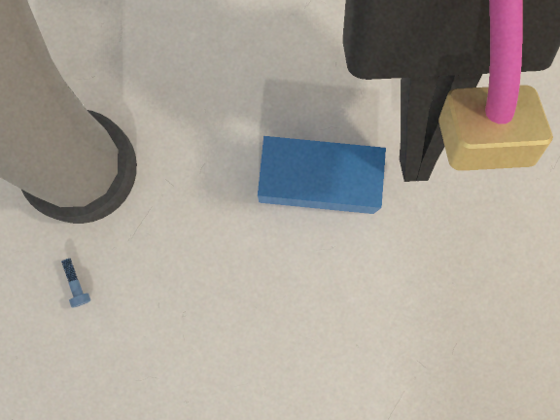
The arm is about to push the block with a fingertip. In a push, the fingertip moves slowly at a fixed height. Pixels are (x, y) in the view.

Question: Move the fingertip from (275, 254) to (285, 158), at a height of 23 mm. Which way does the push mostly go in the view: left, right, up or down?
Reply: up

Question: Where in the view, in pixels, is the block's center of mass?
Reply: (320, 176)

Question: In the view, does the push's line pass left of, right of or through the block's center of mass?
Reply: Left of it

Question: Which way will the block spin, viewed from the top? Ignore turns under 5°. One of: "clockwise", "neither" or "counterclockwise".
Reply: clockwise
